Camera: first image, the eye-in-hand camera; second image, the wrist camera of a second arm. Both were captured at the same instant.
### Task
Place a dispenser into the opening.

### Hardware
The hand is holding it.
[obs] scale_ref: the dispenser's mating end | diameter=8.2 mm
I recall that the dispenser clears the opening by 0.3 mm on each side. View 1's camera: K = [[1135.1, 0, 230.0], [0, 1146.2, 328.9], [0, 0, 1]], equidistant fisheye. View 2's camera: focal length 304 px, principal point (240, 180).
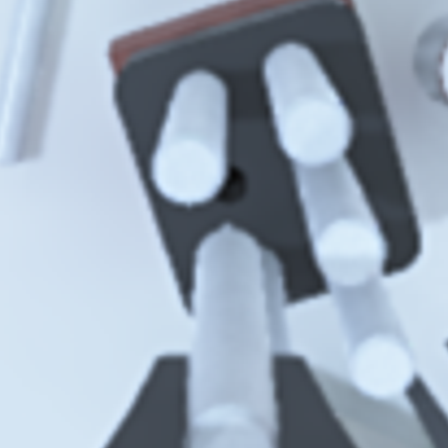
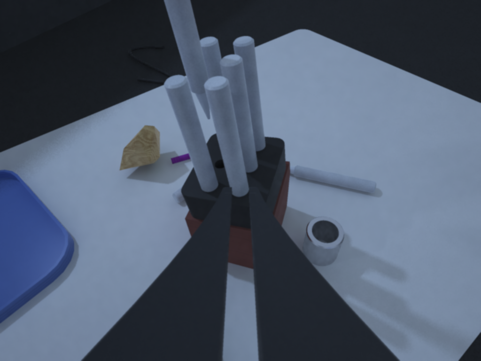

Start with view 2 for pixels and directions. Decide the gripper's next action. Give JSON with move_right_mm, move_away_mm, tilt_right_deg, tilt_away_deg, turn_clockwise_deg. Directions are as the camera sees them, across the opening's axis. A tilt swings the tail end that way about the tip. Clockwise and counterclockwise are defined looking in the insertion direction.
{"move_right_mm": -0.2, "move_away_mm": -0.1, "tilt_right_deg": 0, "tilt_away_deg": 0, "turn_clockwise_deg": 0}
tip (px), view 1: (228, 228)
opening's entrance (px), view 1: (228, 184)
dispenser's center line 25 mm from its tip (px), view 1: (229, 268)
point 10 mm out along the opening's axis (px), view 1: (228, 195)
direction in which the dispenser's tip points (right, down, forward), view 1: [0.00, -0.35, 0.94]
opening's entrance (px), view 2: (220, 163)
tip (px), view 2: (208, 118)
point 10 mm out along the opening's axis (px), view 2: (217, 153)
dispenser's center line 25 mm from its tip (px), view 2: (198, 80)
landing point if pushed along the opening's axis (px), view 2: (220, 163)
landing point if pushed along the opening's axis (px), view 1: (229, 183)
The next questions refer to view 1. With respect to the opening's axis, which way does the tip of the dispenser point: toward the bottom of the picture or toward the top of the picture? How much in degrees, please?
0°
